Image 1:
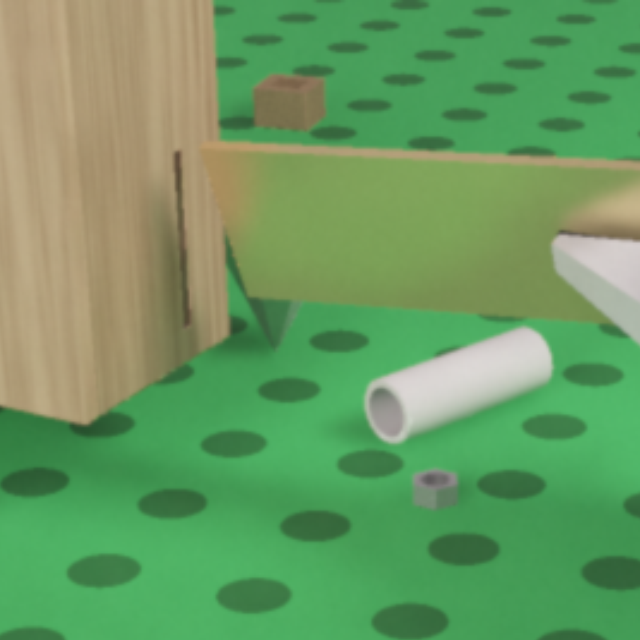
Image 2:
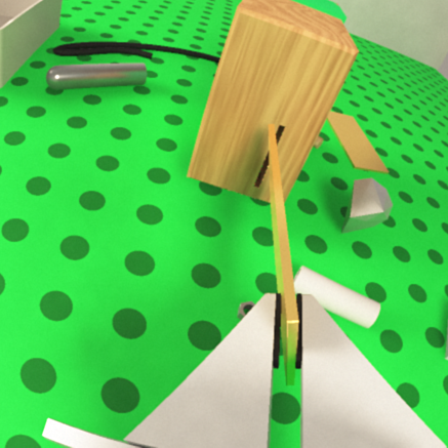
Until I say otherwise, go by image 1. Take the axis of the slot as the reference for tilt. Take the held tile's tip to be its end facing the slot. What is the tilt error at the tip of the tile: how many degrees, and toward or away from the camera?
3° toward the camera
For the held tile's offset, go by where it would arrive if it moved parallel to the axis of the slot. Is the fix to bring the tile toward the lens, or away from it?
Away from the lens, 2.1 mm.
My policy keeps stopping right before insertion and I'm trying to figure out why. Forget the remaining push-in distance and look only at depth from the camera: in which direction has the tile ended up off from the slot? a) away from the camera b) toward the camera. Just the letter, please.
b
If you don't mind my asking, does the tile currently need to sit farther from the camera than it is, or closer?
farther
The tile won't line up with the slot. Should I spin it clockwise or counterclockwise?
Spin it 20° clockwise.
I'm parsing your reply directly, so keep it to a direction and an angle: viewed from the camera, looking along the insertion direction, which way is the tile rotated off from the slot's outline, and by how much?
counterclockwise 20°
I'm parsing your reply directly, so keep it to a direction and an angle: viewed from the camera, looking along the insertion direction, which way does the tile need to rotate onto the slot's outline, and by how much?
clockwise 20°
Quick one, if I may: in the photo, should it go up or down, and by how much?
Down, 5.8 mm
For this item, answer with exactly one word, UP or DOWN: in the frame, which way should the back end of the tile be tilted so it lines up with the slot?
DOWN
